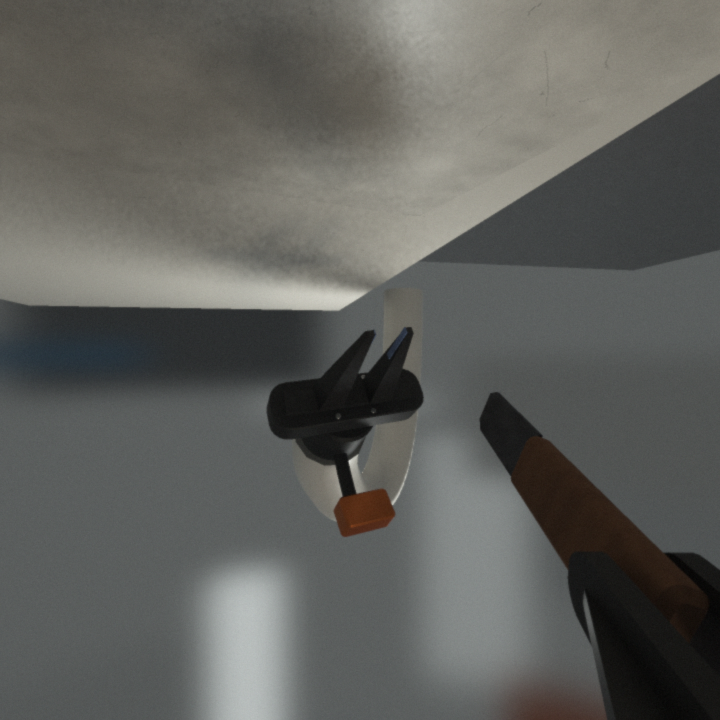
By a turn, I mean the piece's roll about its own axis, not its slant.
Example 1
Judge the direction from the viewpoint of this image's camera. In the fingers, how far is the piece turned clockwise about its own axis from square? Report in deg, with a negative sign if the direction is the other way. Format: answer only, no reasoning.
20

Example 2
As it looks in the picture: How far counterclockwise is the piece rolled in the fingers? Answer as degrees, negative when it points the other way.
-20
